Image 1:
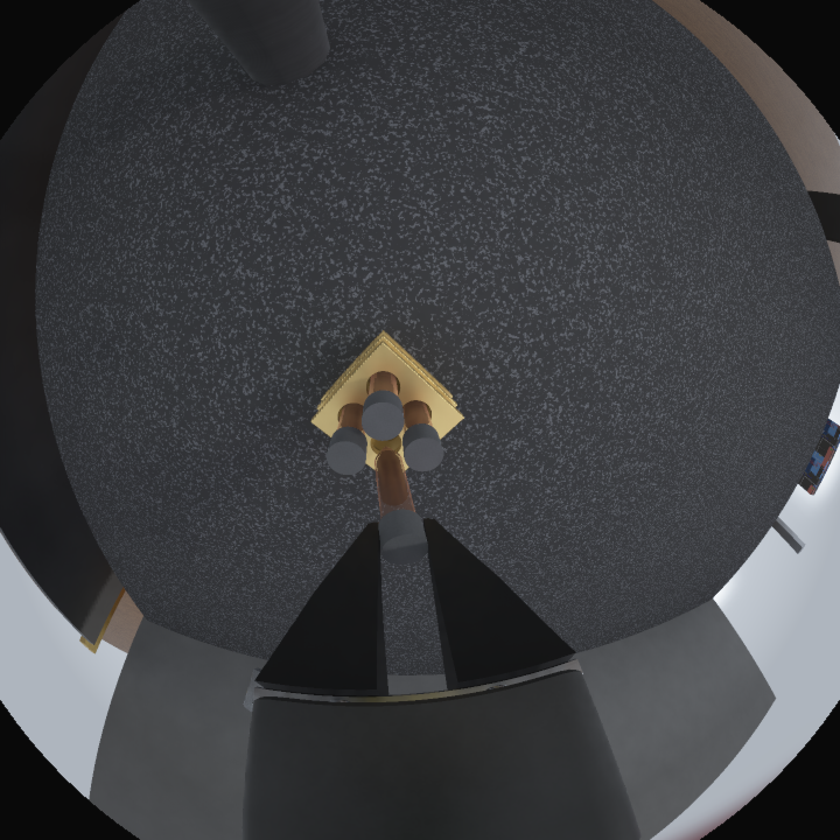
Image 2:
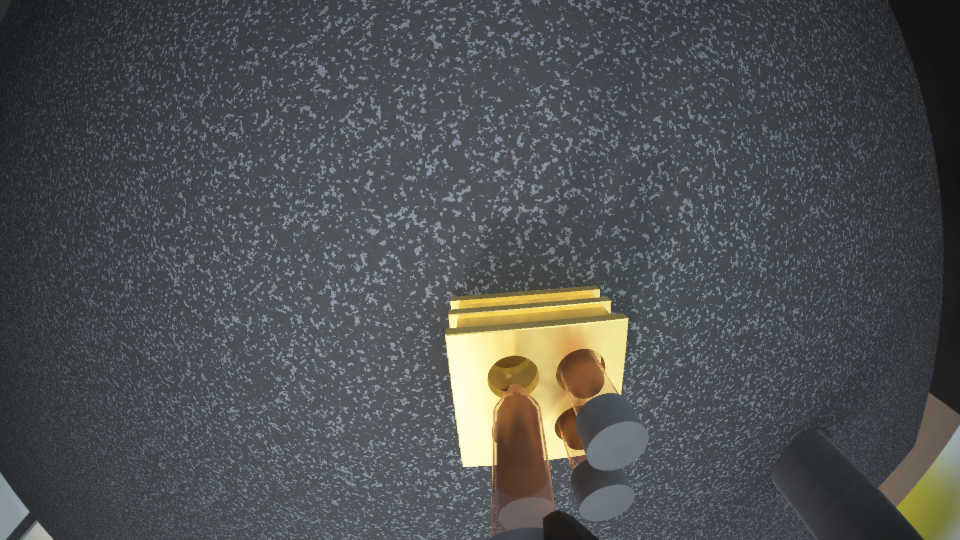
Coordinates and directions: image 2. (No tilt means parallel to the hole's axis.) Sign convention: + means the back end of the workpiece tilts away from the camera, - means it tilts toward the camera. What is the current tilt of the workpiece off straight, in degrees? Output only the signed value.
+3

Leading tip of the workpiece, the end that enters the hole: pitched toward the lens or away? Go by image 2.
Toward the lens

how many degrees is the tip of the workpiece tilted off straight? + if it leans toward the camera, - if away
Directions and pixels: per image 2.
+3°

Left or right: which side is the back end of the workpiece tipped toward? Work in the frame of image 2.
Left

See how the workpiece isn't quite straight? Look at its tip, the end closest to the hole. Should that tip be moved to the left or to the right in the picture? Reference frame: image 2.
Left
